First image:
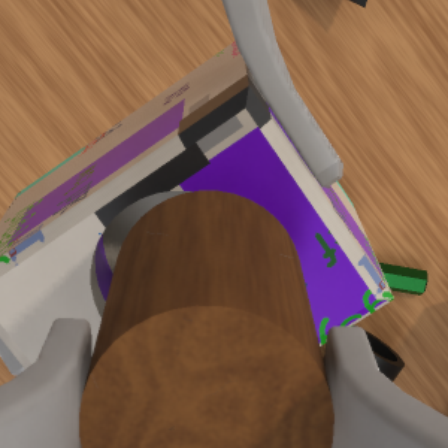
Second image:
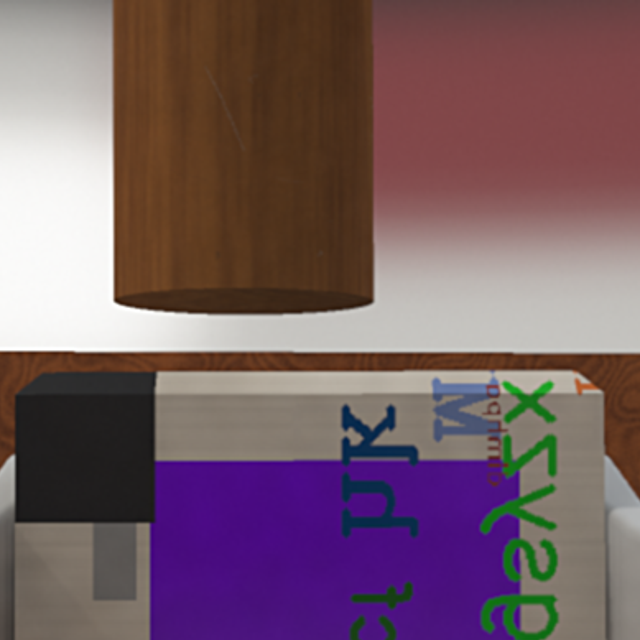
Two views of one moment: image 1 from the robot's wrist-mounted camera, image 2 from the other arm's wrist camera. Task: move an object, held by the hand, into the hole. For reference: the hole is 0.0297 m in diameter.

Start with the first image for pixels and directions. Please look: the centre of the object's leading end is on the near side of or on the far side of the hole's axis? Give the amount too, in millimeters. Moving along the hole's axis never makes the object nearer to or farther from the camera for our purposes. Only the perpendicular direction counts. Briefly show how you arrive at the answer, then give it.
The first image: leading end at (208, 282), hole at (180, 279)
The second image: leading end at (243, 302), hole at (288, 380)
Let g be the gap along the axis, d the offset away from the first image's camera, and s the offset to the right in the first image
s ≈ 4.4 mm
In the first image it looks 0.1 mm out along the axis: 0.29 g + 0.96 d - 0.03 s = 0.1
In the second image it looks 8.8 mm out along the axis: 1.0 g - 0.04 d - 0.03 s = 8.8
Solving: g = 8.8 mm, d = -2.4 mm
Answer: Near side, 2.4 mm
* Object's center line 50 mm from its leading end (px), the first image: (207, 402)
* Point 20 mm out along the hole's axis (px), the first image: (177, 317)
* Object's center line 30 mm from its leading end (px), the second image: (243, 39)
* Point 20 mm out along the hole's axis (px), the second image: (287, 203)
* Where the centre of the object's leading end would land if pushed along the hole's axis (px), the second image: (244, 380)
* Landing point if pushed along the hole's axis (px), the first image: (208, 266)
